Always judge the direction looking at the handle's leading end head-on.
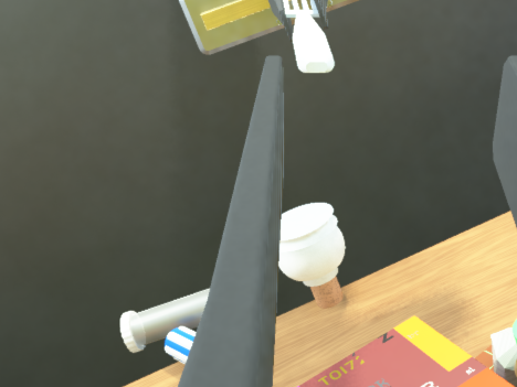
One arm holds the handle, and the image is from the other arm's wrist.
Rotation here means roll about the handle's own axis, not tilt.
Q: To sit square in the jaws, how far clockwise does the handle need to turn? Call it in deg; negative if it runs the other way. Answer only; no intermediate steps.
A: -20
